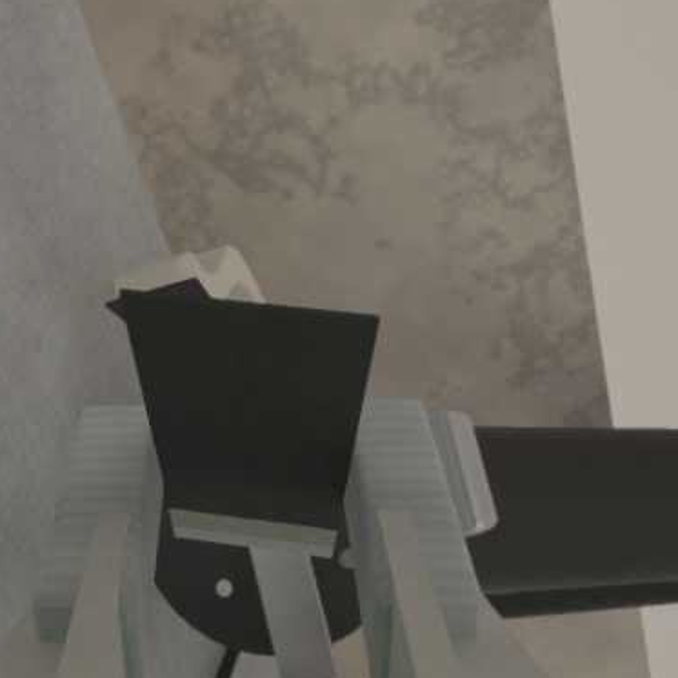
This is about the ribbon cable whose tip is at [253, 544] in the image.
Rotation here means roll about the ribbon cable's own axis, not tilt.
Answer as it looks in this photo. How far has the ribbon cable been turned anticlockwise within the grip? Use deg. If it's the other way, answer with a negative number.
-9

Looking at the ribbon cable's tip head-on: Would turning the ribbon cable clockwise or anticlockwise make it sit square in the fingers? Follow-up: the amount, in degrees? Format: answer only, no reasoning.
9° clockwise

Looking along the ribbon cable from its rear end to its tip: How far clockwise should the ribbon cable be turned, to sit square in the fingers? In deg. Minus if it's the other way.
-9
